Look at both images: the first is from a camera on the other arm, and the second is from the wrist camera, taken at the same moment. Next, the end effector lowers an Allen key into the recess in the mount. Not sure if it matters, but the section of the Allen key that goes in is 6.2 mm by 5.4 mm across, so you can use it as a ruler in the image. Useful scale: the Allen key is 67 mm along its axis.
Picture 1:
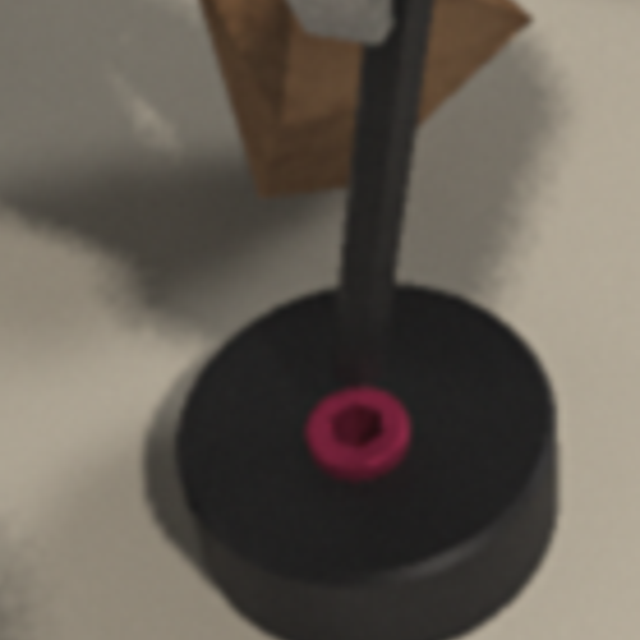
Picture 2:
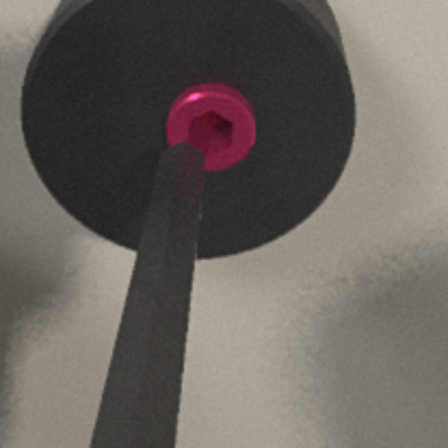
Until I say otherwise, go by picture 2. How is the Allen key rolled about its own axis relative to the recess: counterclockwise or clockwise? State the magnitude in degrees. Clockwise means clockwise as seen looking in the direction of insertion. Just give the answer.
0 degrees
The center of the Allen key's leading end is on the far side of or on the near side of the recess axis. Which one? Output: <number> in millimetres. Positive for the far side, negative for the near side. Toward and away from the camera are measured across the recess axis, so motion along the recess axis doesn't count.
0.9
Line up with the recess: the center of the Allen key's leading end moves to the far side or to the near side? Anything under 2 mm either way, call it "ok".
ok
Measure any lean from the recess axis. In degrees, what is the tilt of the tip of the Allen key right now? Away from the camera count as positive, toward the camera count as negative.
+11°
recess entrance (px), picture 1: (356, 425)
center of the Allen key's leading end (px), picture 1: (355, 369)
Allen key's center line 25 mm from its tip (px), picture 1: (373, 224)
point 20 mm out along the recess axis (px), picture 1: (337, 308)
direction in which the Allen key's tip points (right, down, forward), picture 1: [-0.14, 0.63, 0.77]
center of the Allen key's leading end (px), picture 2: (183, 163)
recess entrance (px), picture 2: (210, 133)
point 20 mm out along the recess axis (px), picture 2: (202, 232)
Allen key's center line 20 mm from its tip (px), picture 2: (169, 242)
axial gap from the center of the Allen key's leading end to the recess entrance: 6.1 mm
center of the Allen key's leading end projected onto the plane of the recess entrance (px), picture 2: (186, 137)
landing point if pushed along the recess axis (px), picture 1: (361, 403)
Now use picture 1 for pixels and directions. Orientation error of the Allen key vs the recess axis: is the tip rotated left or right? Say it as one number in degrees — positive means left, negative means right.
9
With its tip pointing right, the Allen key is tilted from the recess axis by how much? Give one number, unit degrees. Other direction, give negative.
-9
